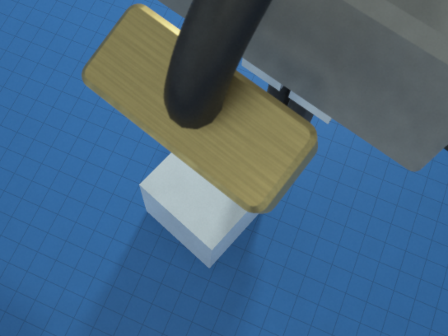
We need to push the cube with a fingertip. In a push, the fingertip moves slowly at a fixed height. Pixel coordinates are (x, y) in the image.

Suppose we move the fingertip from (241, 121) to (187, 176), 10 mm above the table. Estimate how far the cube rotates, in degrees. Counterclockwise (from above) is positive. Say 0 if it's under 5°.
34
